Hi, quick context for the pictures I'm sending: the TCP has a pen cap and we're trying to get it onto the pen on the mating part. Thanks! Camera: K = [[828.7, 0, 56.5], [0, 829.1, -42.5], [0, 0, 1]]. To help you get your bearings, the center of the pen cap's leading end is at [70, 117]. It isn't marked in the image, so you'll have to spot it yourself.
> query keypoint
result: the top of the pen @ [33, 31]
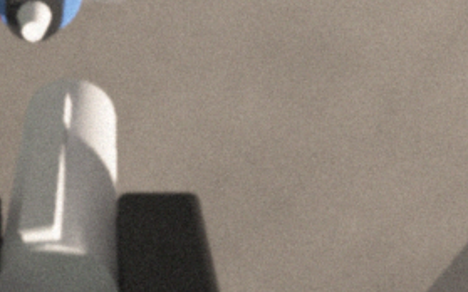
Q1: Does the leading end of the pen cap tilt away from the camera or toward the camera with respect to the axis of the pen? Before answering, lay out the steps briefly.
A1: If it were straight, the pen cap would be seen about 33° from end-on
It's seen about 30° from end-on
Its back end leans 33 - 30 = 3° toward the camera, so its leading end points away from the camera
=> away
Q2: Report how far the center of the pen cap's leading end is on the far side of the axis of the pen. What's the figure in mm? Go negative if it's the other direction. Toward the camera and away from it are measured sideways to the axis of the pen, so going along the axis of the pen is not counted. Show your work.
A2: Leading end at [70, 117], pen at [33, 31]
Gap along the axis ≈ 12.0 mm
Pushed straight on, it lands at [69, 88]
Its miss has a component of 56.4 px away from the camera
Scale that way ≈ 3.92 px/mm
Offset = 56.4 / 3.92 = 14.4 mm
=> +14.4
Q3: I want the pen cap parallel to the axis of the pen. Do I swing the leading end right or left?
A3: left
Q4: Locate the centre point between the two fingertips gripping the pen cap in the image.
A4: [59, 234]
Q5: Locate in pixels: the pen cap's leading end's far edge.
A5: [69, 156]
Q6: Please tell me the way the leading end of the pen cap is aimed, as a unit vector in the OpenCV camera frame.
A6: [0.05, -0.32, 0.94]
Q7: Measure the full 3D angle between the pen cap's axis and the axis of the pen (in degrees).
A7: 4°
